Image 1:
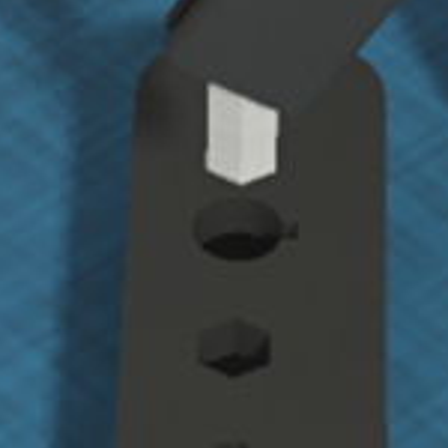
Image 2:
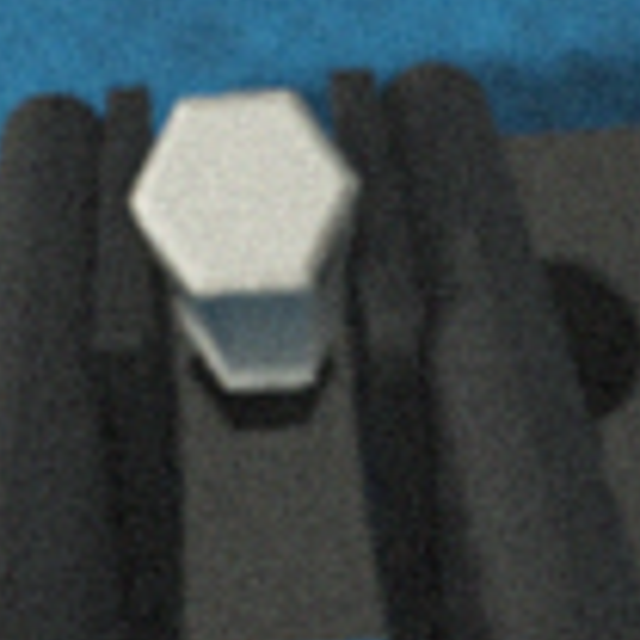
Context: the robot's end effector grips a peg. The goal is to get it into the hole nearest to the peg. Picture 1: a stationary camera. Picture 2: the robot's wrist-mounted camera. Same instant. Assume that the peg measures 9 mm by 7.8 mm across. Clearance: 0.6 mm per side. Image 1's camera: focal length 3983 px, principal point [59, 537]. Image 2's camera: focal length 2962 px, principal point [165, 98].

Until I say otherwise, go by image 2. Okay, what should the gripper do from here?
It's lined up and straight, so push it straight in.
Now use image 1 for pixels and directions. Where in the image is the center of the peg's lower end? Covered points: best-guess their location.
[241, 159]
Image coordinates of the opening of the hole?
[234, 347]
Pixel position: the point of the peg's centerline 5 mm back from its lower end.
[242, 129]
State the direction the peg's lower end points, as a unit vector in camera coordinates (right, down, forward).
[0.01, 0.63, 0.77]
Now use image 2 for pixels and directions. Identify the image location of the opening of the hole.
[264, 363]
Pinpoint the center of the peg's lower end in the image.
[264, 317]
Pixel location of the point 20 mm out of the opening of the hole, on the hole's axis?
[262, 334]
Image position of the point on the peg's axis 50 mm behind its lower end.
[245, 192]
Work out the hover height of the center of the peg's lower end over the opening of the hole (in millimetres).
32 mm
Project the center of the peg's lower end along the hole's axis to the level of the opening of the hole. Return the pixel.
[267, 366]
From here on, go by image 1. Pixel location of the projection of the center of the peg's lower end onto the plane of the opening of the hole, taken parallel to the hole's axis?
[236, 346]
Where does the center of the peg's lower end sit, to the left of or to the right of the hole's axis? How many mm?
0 mm
